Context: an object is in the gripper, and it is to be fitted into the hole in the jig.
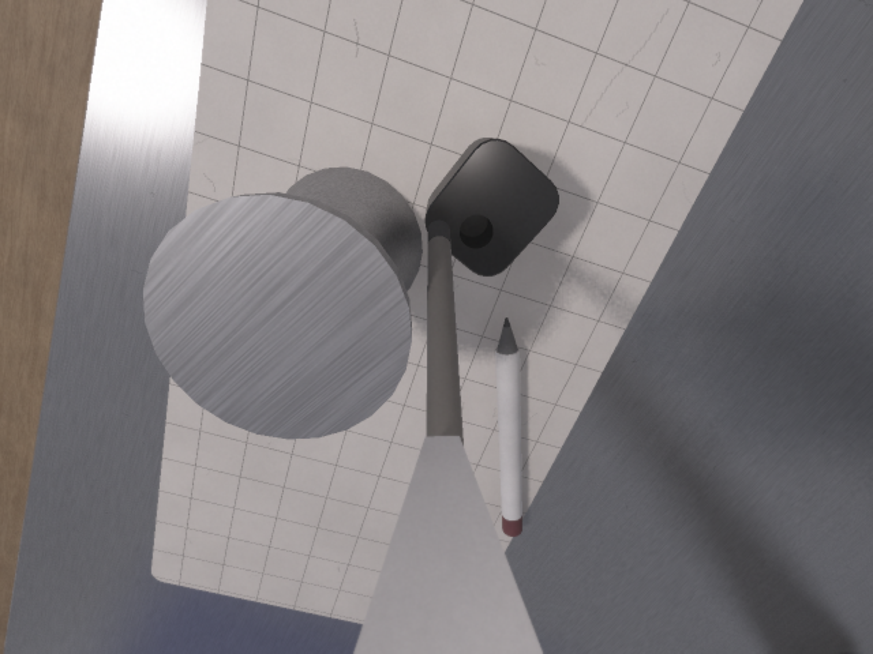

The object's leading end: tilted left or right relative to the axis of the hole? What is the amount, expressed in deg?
1° left
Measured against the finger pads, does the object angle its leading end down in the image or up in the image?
Up
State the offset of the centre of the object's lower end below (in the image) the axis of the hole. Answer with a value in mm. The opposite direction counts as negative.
-5.0
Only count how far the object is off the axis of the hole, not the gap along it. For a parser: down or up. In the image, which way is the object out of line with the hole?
up
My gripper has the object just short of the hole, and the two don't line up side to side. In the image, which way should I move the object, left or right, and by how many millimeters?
Right, 15.2 mm
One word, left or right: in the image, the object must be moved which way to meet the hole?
right
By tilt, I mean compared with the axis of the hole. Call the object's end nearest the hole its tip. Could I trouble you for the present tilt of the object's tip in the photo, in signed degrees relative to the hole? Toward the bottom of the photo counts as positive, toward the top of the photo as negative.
-19°
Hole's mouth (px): (476, 231)
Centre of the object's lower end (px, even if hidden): (438, 228)
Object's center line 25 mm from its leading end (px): (439, 268)
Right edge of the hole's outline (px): (493, 231)
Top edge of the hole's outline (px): (476, 214)
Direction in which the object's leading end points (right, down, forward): [-0.01, -0.67, 0.74]
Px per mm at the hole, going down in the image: 2.5
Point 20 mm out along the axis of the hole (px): (480, 243)
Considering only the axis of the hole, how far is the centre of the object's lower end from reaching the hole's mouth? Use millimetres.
Hard to tell from nearly end-on: about 6 to 26 mm. A side view would settle it.
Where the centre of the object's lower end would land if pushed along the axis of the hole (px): (438, 219)
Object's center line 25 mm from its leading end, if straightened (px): (438, 244)
